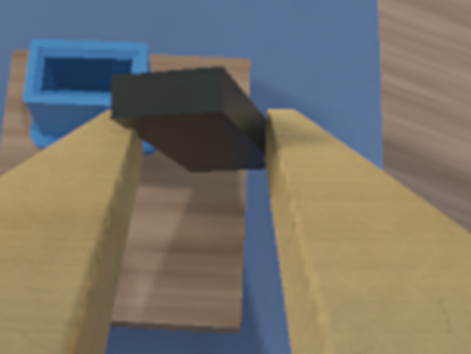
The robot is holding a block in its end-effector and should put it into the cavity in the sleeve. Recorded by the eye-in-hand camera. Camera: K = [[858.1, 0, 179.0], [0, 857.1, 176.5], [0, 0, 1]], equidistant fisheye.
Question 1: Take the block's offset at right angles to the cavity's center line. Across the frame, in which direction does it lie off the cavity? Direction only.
right
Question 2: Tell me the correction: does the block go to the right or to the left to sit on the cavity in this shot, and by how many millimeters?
To the left, 23 millimeters
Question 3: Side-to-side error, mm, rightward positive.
23 mm
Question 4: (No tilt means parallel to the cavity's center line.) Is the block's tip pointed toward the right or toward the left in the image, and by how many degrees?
Toward the right, 17°
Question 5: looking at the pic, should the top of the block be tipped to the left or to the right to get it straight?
right
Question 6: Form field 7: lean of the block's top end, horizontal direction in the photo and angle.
Left, 17°
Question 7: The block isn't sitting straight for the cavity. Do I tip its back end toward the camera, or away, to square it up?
Away
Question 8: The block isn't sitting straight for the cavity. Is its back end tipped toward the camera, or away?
Toward
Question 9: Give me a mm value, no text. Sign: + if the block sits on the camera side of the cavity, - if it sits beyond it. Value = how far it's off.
18
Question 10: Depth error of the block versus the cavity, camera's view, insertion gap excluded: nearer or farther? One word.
nearer
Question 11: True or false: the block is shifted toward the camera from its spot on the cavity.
True
